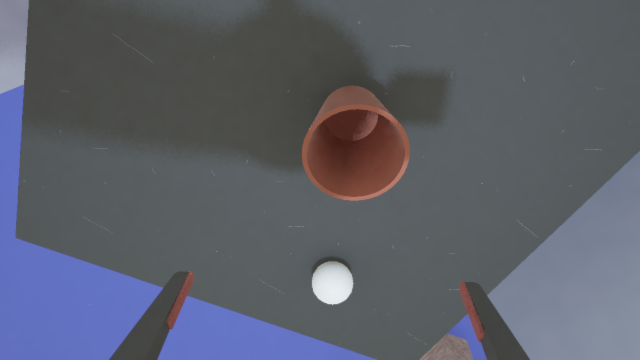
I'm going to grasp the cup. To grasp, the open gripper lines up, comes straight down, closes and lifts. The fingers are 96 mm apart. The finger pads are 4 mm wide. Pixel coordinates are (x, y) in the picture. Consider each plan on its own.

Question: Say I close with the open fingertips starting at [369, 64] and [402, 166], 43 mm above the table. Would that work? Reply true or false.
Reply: false

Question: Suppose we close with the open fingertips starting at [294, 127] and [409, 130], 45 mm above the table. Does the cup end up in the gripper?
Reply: Yes
